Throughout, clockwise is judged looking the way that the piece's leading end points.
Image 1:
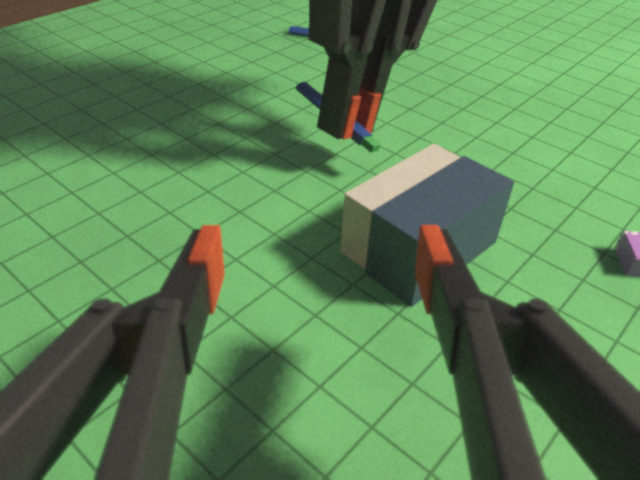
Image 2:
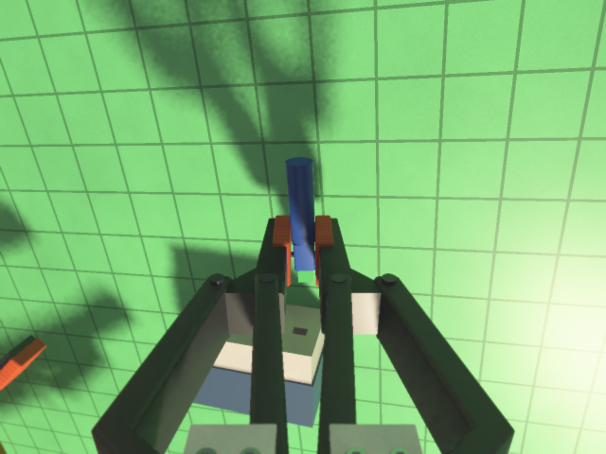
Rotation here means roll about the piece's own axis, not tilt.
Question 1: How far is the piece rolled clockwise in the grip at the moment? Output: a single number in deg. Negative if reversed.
0
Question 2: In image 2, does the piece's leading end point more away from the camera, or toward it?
away
